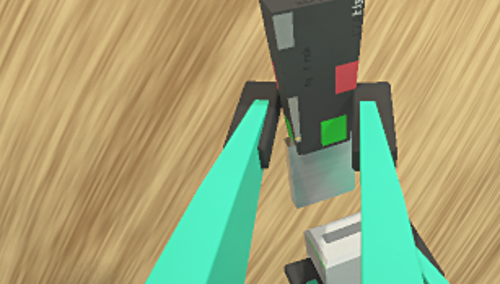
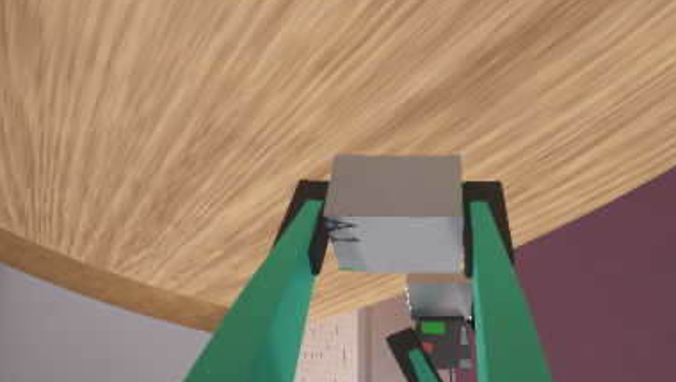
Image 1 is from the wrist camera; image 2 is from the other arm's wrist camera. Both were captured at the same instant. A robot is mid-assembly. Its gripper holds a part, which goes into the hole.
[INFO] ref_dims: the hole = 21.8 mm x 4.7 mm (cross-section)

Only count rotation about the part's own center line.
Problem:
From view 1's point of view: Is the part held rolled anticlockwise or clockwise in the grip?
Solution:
anticlockwise
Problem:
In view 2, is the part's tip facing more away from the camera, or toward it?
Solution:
toward
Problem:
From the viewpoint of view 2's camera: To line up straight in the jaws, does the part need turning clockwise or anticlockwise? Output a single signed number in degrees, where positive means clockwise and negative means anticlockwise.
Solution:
-27
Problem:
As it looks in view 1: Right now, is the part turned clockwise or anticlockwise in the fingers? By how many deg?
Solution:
anticlockwise, 27 degrees
